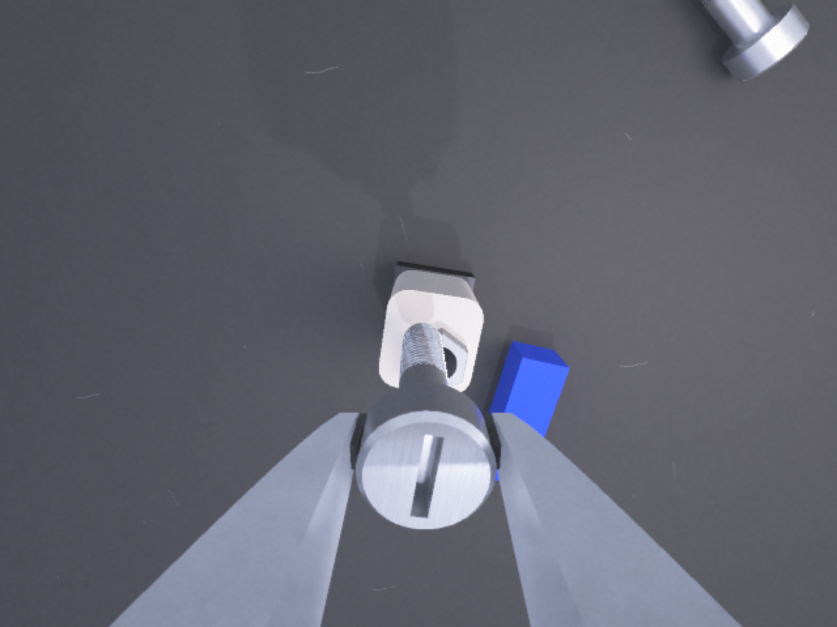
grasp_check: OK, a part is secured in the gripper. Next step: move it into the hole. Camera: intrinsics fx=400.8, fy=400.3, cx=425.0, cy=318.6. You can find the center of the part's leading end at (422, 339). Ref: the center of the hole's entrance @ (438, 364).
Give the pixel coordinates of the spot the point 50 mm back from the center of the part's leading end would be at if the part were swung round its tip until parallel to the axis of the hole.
(421, 382)
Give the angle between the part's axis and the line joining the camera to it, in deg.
20°
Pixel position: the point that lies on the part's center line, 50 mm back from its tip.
(423, 383)
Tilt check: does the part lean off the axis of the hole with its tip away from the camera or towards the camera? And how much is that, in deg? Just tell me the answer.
Towards, 1°
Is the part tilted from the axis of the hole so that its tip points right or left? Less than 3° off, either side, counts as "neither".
neither
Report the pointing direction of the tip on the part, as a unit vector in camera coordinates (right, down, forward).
[-0.02, -0.30, 0.95]
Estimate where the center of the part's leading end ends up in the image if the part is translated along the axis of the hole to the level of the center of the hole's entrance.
(422, 333)
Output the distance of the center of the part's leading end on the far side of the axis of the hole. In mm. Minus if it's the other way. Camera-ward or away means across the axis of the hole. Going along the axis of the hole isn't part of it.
-18.7
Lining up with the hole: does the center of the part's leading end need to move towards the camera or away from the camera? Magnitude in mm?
Away, 18.7 mm
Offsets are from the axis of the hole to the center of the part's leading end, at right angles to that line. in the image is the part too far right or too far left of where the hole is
too far left
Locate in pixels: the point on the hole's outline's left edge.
(418, 365)
